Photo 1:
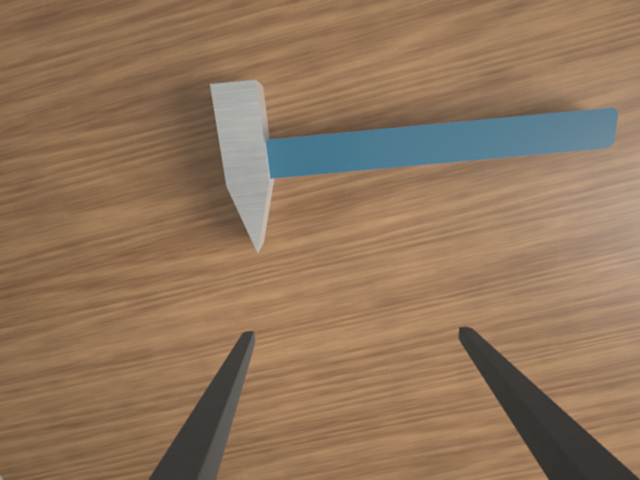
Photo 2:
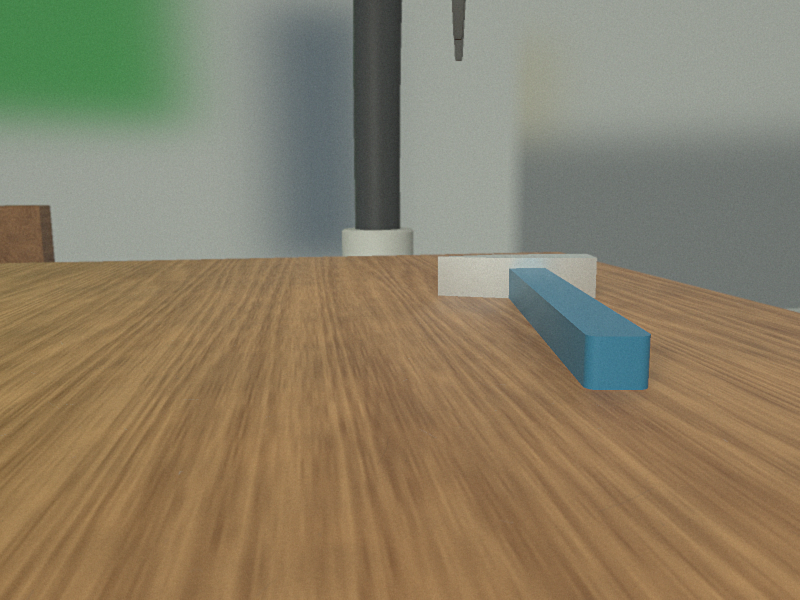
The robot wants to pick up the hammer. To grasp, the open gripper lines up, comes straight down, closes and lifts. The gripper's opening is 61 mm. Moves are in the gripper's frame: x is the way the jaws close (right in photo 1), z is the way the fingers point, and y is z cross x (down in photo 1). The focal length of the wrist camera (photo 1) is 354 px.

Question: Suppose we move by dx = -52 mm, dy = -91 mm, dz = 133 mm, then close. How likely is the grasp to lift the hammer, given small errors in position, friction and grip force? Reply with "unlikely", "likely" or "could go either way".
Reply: could go either way

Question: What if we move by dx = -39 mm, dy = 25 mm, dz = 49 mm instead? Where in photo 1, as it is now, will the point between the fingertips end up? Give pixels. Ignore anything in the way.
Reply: [258, 326]

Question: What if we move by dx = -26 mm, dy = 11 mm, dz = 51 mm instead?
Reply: [287, 296]

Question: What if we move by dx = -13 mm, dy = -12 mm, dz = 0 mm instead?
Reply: [311, 298]

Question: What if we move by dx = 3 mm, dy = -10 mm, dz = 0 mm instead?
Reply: [368, 303]
